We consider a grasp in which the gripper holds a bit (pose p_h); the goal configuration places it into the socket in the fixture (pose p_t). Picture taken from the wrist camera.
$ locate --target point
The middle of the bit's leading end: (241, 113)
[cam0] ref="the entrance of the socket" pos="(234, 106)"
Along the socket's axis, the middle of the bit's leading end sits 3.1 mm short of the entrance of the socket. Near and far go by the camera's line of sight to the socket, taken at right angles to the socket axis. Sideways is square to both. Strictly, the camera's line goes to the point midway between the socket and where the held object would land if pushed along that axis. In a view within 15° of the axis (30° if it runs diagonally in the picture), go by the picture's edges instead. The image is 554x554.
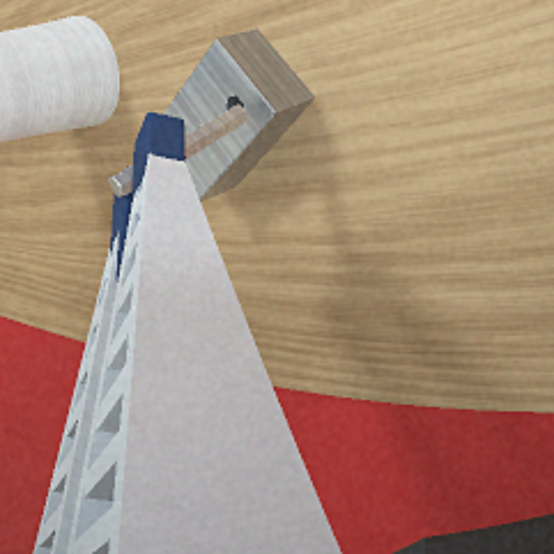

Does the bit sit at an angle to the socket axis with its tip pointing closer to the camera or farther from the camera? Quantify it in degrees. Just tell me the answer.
closer, 12°
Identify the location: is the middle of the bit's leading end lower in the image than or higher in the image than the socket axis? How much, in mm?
lower, 1.8 mm
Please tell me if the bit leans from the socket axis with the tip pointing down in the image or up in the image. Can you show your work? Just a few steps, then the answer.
Tip at (241, 113)
30 mm back along its center line: (124, 182)
If it were straight, that would be at (129, 150)
The difference has a component of 30.4 px down in the image
At about 5.55 px/mm, that's 30.4 / 5.55 = 5.5 mm
Its tail end leans asin(5.5 / 30) = 11° that way, so its tip points up in the image
Answer: up
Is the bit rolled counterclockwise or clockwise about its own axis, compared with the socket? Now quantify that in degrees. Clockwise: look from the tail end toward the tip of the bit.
Can't tell exactly from this view: somewhere between 1° clockwise and 34° counterclockwise. I'd look again from closer, or from another side.
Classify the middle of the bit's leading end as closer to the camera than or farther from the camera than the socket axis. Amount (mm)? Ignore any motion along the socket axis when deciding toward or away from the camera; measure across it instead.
closer, 4.1 mm
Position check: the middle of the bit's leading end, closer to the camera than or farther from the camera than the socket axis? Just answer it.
closer
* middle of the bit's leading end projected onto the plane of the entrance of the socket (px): (251, 109)
